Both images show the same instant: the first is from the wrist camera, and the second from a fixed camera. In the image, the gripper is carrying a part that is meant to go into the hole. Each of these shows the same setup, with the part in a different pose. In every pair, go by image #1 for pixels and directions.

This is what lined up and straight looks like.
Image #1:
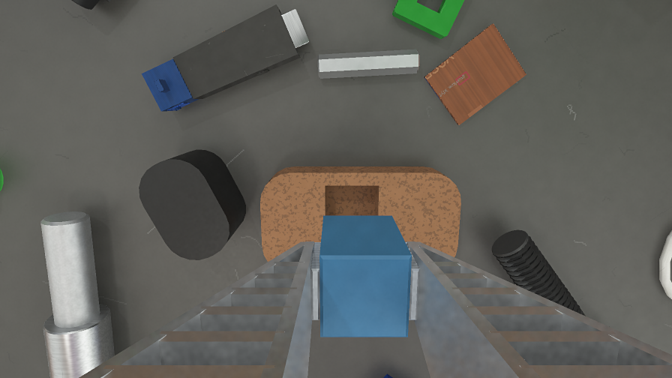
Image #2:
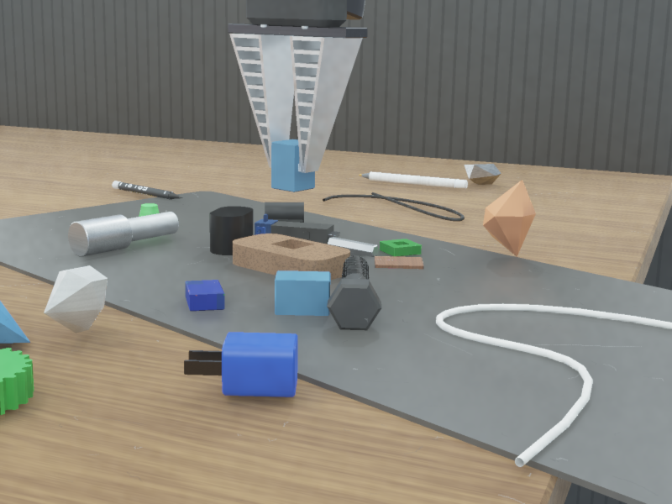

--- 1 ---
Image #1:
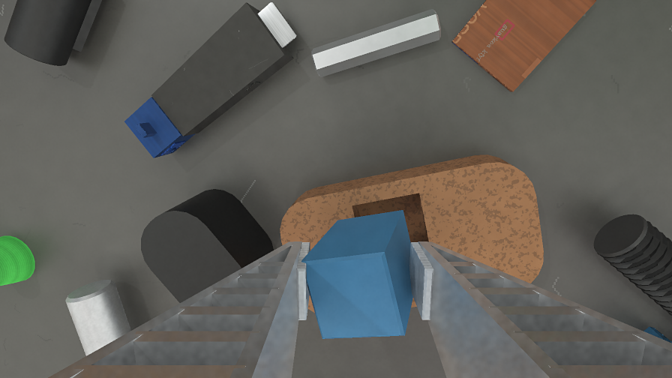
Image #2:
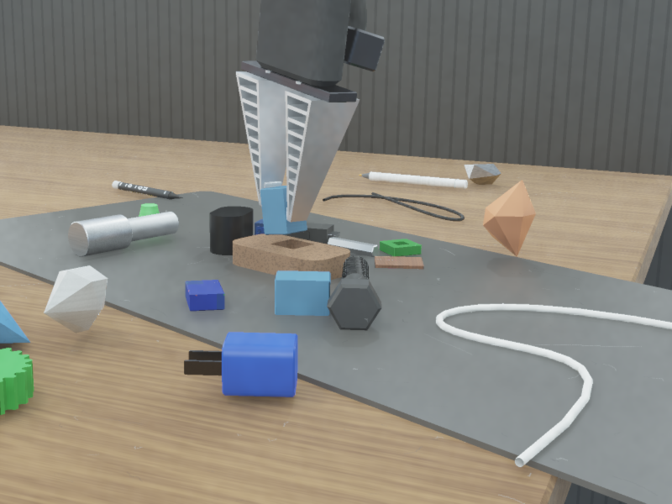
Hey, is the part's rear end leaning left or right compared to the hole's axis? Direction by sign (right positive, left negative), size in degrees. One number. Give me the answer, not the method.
-9.7
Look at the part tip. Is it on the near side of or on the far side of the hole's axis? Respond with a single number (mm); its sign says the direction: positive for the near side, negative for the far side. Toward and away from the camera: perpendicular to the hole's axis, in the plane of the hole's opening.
-2
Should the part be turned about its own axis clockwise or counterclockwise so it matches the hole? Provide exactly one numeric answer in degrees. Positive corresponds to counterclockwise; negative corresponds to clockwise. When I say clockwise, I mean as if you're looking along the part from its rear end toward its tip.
-1.4
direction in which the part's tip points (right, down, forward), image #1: [0.30, -0.24, 0.92]
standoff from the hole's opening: 7 mm

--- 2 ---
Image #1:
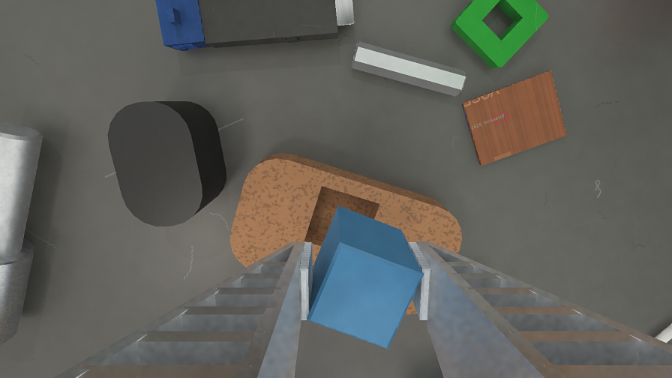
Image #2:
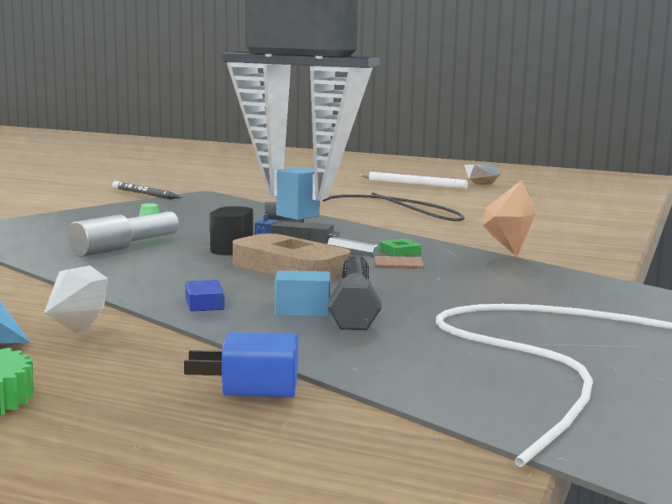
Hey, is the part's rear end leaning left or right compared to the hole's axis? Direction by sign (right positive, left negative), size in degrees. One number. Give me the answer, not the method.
0.0
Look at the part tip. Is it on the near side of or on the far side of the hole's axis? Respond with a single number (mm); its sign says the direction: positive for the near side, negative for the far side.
-2
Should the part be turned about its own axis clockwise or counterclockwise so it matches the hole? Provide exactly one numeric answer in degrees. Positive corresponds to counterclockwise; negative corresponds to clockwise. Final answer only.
+4.2
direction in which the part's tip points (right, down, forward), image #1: [0.00, -0.22, 0.98]
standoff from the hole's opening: 19 mm

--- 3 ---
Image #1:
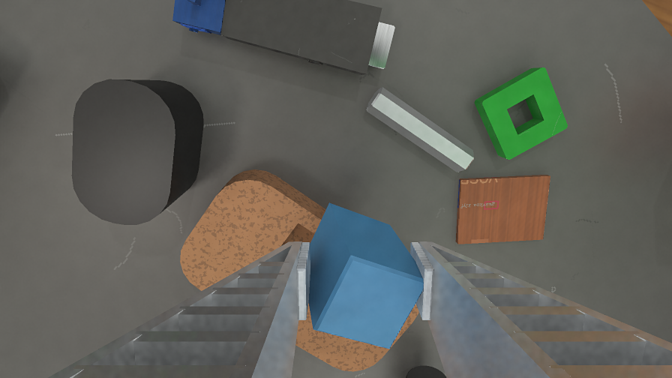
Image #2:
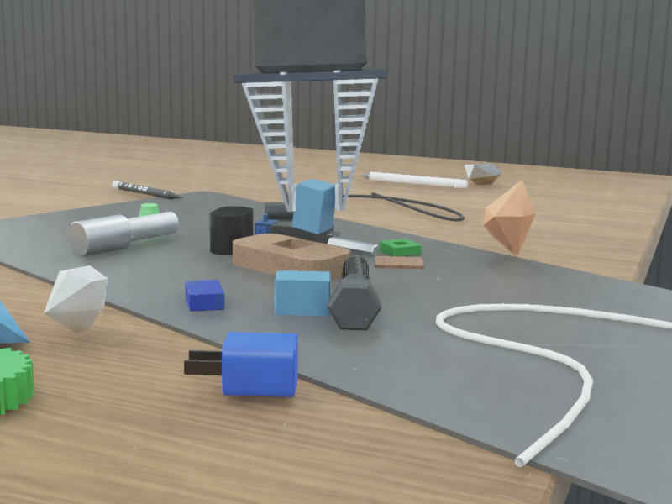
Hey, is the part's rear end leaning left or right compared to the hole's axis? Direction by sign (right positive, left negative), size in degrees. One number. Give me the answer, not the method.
+6.1
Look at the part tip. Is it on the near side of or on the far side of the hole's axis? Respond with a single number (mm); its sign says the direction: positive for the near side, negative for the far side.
+11
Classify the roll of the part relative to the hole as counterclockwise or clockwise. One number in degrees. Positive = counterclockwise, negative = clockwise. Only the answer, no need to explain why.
+12.1
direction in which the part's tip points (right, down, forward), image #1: [-0.17, -0.34, 0.93]
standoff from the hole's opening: 9 mm
